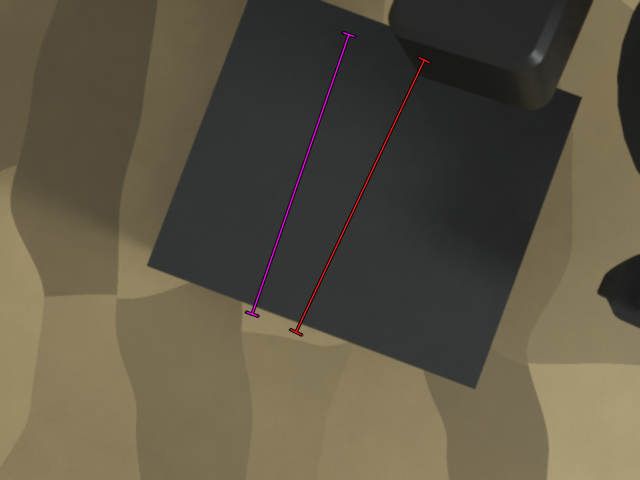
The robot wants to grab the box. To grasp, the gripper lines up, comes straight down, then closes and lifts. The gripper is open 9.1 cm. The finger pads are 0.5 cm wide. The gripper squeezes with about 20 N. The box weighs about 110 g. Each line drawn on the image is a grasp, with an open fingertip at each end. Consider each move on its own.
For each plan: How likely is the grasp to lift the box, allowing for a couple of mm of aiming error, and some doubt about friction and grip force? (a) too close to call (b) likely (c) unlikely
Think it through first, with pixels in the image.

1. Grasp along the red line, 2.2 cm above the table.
Open fingertips: [296, 332] and [424, 60]
Way in: clear.
The fingers overlap it by 3.7 cm from their tips.
Width at the pads: 8.1 cm
Once gripped, the pads press on it about 5° from head-on.
Weight: about 110 g
Center of mass: [359, 191], 0.1 cm horizontally from the middle of where it's gripped
The pads can hold that.
Answer: b

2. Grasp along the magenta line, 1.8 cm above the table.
Open fingertips: [252, 314] and [348, 34]
Way in: clear.
The fingers overlap it by 4.1 cm from their tips.
Width at the pads: 8.0 cm
Once gripped, the pads press on it head-on.
Weight: about 110 g
Center of mass: [359, 191], 1.9 cm horizontally from the middle of where it's gripped
The pads can hold that.
Answer: b
